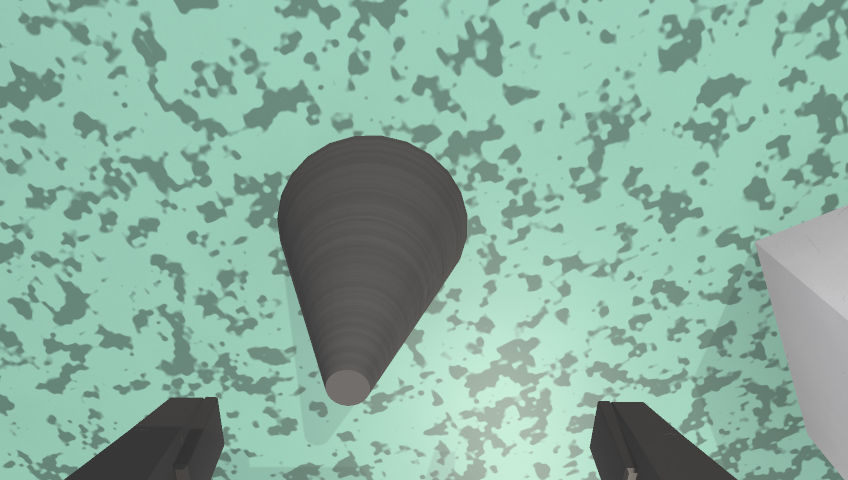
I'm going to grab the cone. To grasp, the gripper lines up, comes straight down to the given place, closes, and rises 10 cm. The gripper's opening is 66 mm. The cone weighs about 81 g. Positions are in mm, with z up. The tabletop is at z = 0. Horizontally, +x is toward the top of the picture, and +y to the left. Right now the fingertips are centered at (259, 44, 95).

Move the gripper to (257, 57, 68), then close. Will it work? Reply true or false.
true

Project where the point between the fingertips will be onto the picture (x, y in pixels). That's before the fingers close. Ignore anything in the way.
(349, 344)

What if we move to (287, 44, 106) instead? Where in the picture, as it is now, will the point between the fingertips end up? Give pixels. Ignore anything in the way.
(405, 319)

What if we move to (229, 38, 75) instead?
(439, 463)

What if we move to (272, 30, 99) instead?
(492, 376)

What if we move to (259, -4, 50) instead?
(606, 293)

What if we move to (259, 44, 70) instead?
(409, 341)

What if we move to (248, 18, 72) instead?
(528, 385)

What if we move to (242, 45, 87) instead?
(406, 458)

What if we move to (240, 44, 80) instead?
(410, 441)
